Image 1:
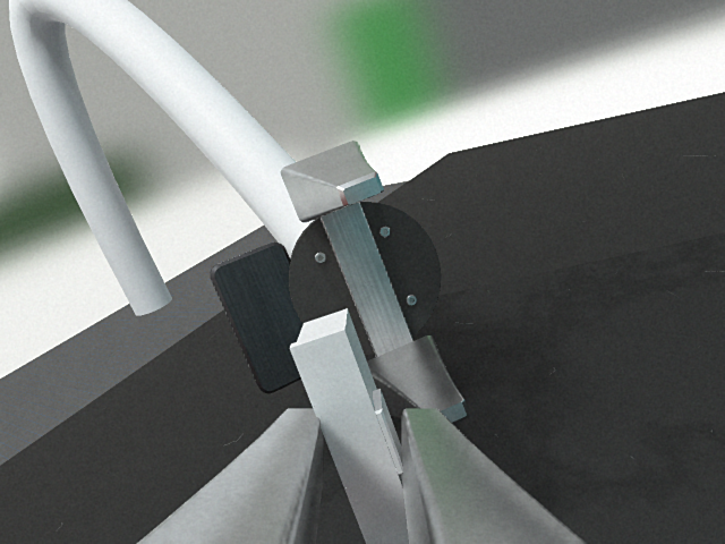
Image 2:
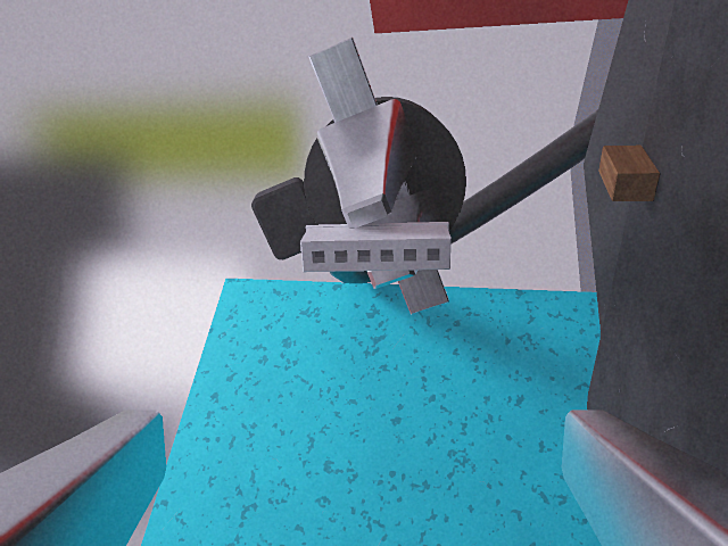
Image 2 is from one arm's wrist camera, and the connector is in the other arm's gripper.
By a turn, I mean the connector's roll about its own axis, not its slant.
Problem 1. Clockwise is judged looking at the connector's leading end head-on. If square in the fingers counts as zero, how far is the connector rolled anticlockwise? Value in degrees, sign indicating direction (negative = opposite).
-19

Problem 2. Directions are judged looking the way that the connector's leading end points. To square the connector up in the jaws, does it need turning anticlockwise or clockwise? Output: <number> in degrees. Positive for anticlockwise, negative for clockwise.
-19

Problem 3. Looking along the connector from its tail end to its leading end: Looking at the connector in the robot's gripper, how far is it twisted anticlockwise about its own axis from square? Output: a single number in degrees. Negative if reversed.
19

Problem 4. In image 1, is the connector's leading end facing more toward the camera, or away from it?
Away
